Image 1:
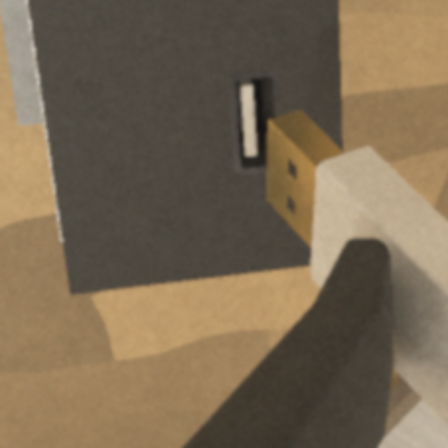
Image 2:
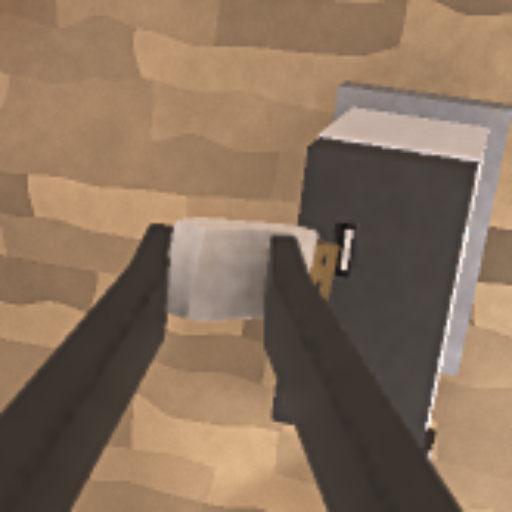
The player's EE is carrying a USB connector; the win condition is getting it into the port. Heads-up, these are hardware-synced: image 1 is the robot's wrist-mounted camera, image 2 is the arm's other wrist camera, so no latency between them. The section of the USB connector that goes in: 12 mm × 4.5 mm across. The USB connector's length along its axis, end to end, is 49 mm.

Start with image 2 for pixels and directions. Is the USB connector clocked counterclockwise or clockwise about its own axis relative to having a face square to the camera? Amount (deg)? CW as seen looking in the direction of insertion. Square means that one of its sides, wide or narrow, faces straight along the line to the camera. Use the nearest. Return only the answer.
Clockwise, 13°
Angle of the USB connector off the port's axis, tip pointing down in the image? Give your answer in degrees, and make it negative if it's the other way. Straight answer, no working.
14
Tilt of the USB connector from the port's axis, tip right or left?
Right
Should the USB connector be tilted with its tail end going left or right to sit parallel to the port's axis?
Right
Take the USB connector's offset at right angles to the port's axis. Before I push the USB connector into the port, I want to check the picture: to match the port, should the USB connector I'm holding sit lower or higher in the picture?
higher
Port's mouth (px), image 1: (257, 123)
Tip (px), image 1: (282, 154)
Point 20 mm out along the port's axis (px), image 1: (284, 197)
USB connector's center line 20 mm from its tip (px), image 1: (377, 252)
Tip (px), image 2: (325, 270)
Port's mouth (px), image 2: (342, 250)
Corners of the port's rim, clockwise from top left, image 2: (335, 221), (356, 225), (348, 277), (327, 273)
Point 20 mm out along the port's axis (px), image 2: (325, 275)
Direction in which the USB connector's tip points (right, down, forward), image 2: [0.59, -0.02, 0.81]
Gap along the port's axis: 0.0122 m
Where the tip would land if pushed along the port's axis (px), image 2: (335, 255)
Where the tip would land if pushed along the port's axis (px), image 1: (266, 111)
